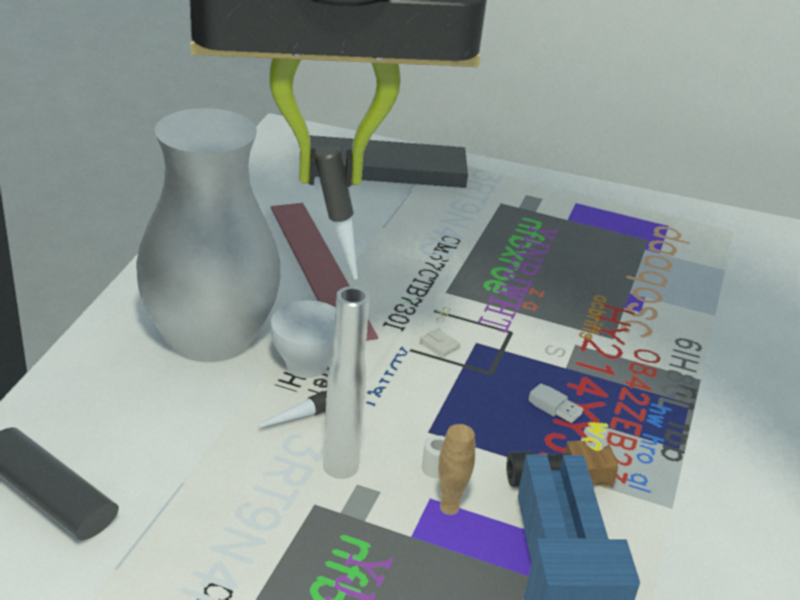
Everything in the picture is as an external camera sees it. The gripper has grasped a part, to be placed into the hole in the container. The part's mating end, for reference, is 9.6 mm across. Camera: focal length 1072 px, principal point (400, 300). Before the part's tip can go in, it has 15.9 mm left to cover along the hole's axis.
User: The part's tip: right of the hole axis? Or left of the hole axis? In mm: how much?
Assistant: Right, 0.6 mm
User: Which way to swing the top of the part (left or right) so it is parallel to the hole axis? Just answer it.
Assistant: Right
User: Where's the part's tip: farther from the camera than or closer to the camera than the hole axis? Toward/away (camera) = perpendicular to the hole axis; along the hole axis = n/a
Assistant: Closer
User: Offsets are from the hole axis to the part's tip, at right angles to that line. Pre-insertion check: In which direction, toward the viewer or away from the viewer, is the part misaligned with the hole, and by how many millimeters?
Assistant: Toward the viewer, 7.7 mm
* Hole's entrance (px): (353, 295)
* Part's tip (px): (355, 278)
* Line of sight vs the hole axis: 55 deg
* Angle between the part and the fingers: 15 deg
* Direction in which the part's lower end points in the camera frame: [0.16, 0.82, 0.55]
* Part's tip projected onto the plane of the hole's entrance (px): (353, 304)
